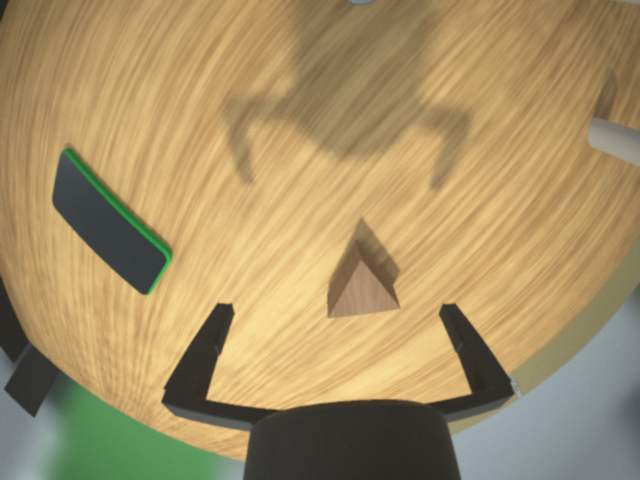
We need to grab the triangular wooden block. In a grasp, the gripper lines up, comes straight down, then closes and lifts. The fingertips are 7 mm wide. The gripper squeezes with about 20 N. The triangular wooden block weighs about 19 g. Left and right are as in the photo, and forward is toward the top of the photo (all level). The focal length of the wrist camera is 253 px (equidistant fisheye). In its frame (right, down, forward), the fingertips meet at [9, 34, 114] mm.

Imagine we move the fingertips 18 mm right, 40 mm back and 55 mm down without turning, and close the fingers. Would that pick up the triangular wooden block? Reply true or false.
true

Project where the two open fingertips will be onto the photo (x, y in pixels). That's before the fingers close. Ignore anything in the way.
[287, 295] and [421, 294]

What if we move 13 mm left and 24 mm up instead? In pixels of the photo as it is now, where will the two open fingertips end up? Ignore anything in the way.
[193, 344] and [431, 349]

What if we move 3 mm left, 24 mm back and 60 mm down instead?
[258, 274] and [398, 275]

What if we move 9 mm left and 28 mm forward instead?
[201, 258] and [439, 262]

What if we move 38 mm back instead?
[248, 353] and [421, 352]
